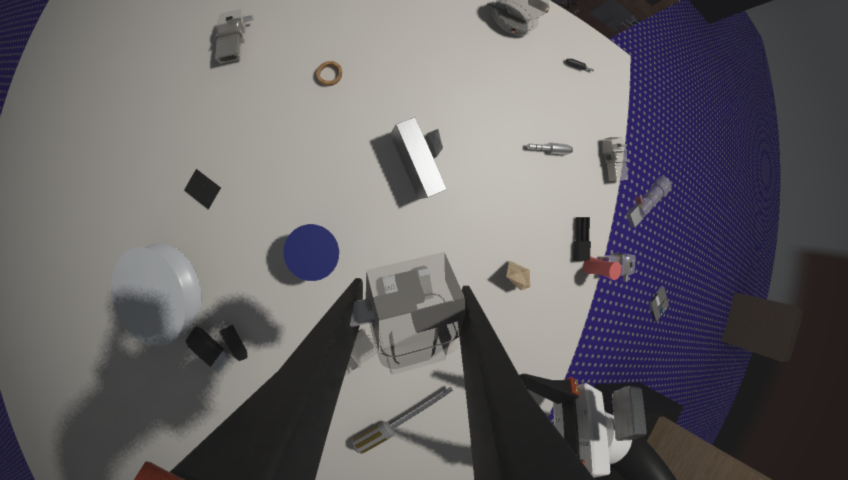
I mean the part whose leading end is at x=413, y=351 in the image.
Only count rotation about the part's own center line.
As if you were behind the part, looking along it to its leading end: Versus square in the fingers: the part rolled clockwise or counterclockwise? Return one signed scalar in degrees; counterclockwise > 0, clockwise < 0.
+20.2
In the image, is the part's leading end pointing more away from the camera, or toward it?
away
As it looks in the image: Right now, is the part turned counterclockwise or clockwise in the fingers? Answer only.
counterclockwise
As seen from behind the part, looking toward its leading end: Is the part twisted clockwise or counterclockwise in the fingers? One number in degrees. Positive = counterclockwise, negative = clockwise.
+20.2
